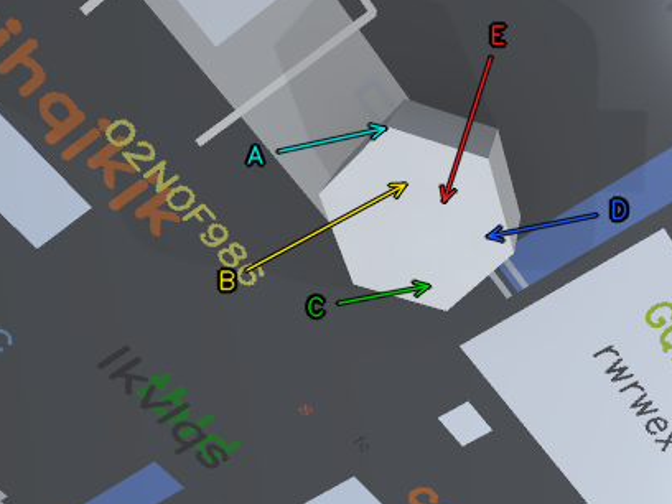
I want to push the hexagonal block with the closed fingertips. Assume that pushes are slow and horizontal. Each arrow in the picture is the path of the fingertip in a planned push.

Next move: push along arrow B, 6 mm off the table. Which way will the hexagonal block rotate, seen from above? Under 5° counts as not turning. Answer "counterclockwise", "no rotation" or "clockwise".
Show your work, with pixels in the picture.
The push goes from (246, 270) to (404, 184).
In the picture, it goes mostly right.
The center of mass is at (426, 206). Projected to the push's height, it's at (430, 196).
The push's line passes above the center of mass.
Pushing right, above the center of mass, turns it clockwise.
Answer: clockwise
